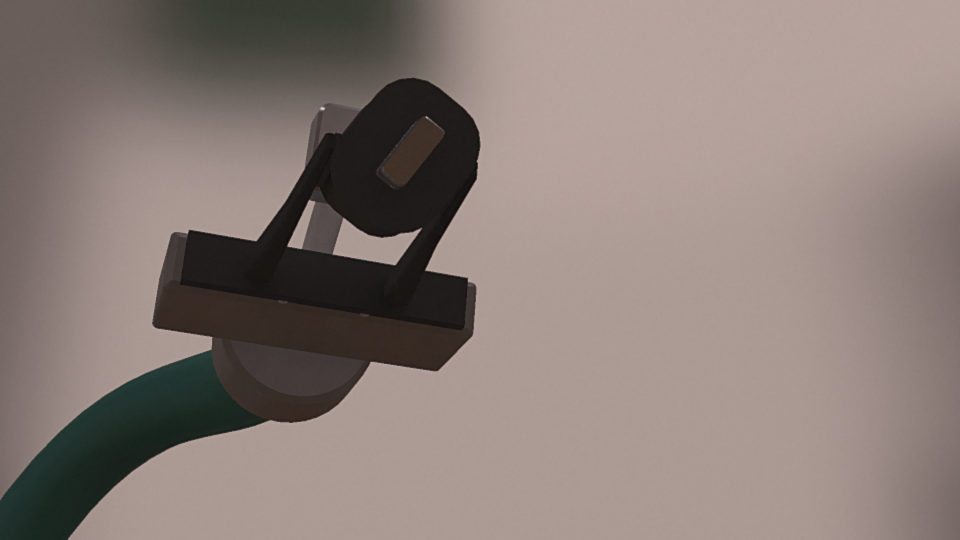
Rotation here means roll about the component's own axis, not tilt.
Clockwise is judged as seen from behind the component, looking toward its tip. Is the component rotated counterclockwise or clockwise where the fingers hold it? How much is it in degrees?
Counterclockwise, 29°
